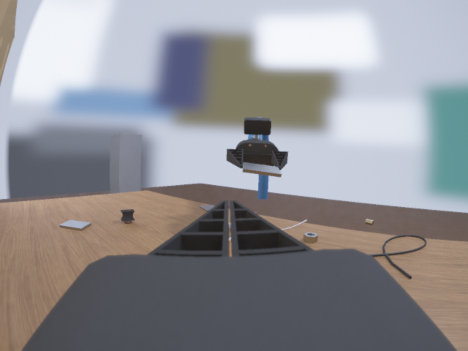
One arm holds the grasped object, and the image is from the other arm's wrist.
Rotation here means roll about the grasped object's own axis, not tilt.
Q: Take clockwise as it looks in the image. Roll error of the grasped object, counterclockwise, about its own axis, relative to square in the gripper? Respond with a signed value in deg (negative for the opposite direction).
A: -5.5
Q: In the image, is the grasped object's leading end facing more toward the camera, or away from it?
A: Toward
